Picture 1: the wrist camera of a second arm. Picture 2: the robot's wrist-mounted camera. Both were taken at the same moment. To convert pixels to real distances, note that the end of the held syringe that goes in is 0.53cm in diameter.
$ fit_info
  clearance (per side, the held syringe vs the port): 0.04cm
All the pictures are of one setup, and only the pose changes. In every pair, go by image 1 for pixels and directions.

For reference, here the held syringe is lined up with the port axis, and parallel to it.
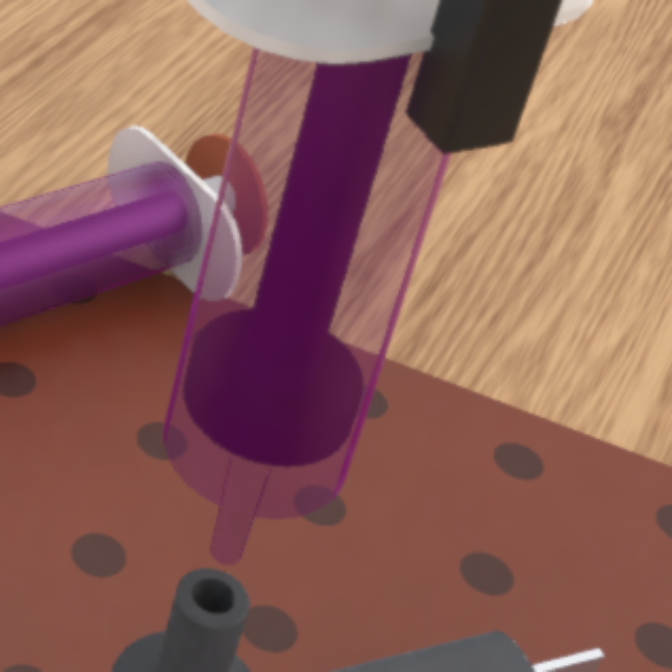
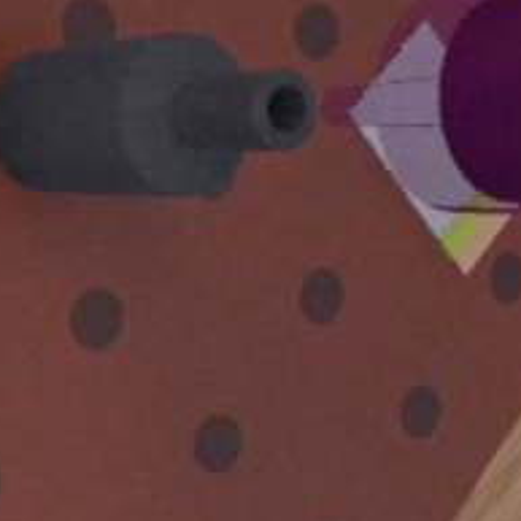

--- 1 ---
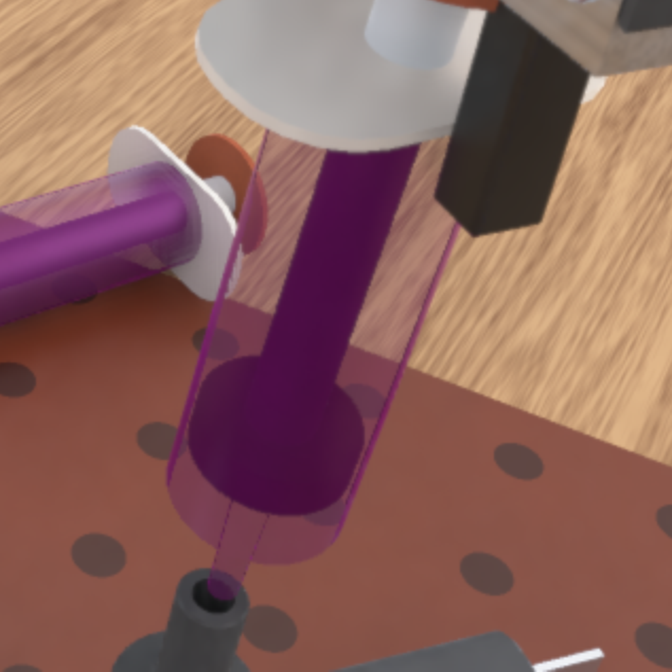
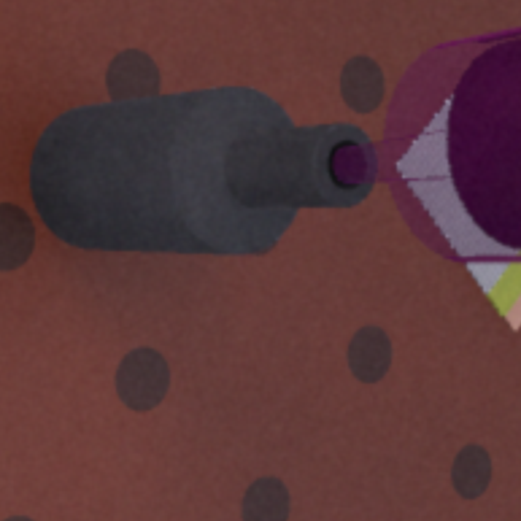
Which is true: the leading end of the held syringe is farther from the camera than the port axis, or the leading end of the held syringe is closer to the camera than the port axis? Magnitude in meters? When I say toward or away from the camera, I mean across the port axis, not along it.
Farther, 0.0008 m
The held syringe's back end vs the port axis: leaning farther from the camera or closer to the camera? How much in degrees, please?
Closer, 1°
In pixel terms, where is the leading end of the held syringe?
[222, 587]
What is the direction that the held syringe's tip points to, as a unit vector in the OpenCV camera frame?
[-0.16, 0.80, 0.58]

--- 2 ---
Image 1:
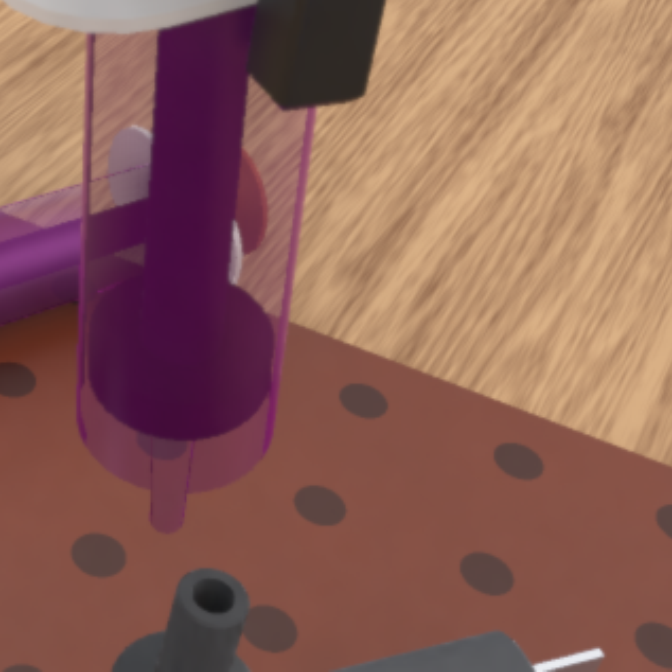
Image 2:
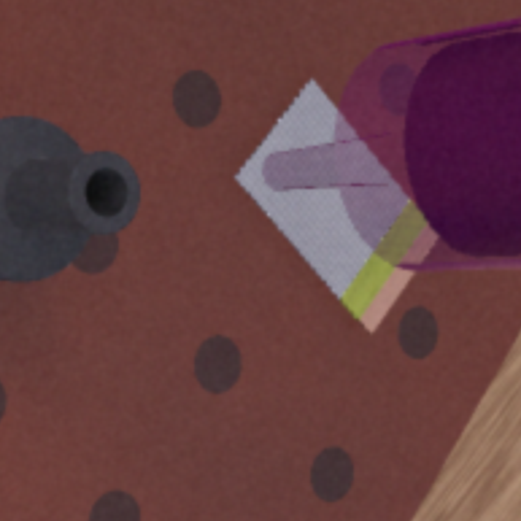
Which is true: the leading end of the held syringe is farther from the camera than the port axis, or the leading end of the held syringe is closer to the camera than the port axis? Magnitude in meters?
Closer, 0.0072 m
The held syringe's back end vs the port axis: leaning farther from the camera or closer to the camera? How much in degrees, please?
Closer, 6°
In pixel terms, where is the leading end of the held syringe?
[166, 520]
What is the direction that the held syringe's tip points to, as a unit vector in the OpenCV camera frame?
[-0.02, 0.79, 0.62]

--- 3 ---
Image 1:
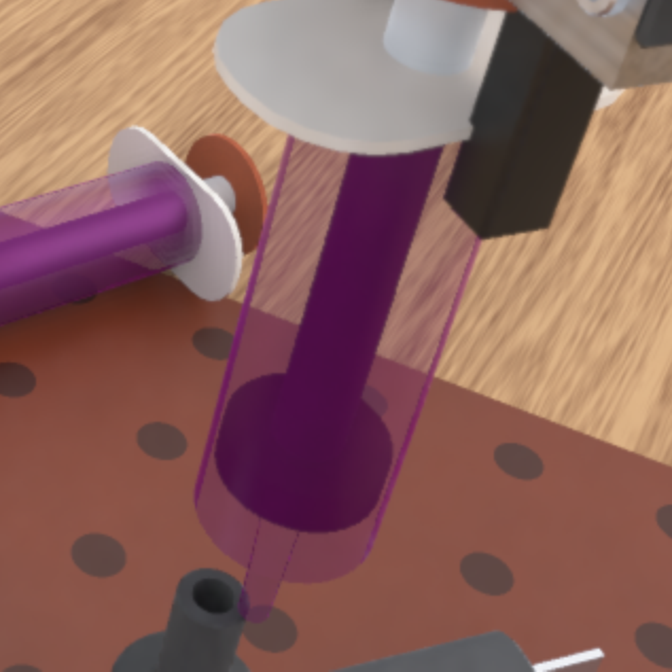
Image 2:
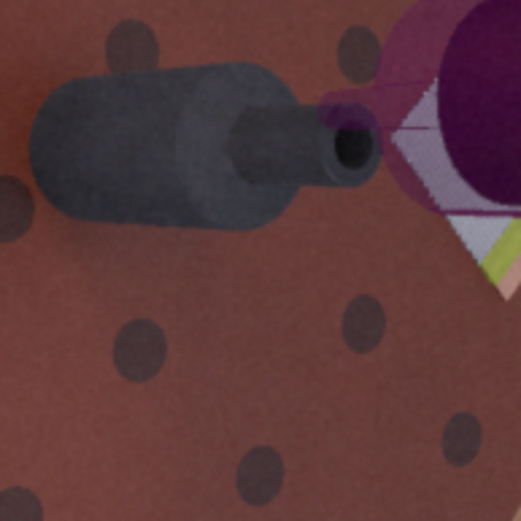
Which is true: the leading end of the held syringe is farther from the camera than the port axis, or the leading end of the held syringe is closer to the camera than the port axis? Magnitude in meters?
Closer, 0.0007 m
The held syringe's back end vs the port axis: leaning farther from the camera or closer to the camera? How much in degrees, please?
0°
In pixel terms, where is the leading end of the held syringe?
[253, 610]
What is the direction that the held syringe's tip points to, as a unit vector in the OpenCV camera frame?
[-0.14, 0.82, 0.56]
